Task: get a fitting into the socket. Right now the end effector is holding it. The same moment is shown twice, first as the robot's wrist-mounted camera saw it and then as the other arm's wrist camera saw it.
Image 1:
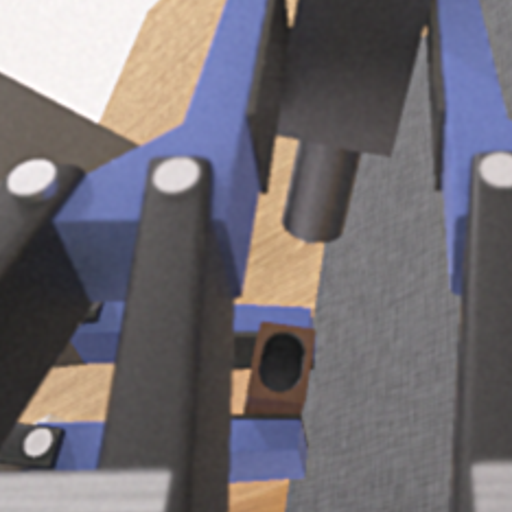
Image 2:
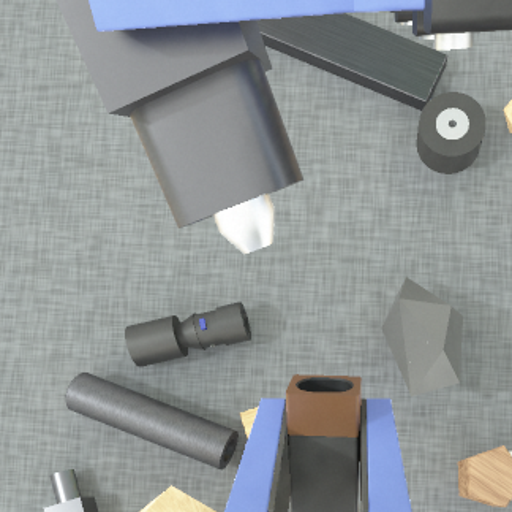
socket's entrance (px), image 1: (282, 360)
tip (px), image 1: (308, 233)
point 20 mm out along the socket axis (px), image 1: (294, 310)
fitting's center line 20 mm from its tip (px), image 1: (330, 137)
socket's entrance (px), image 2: (324, 384)
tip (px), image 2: (258, 248)
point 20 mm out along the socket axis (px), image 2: (323, 281)
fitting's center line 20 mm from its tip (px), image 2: (210, 127)
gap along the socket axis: 25 mm
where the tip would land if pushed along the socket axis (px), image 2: (266, 382)
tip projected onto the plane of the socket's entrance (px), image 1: (292, 302)

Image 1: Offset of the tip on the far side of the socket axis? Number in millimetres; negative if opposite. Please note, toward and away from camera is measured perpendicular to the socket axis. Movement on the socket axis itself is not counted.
+12

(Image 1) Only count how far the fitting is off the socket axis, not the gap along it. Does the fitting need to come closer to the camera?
Yes.

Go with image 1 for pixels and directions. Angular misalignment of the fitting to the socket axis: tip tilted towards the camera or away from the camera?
towards

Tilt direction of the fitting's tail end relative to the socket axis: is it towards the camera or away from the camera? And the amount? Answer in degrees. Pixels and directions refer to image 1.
20 degrees away

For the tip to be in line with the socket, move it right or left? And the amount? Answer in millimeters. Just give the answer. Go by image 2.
12 mm right

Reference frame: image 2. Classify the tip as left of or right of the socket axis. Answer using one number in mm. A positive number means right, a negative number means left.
-12

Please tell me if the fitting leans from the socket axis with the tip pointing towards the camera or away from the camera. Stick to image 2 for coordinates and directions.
towards

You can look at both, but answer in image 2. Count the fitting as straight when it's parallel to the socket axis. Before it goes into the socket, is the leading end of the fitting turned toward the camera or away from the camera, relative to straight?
toward
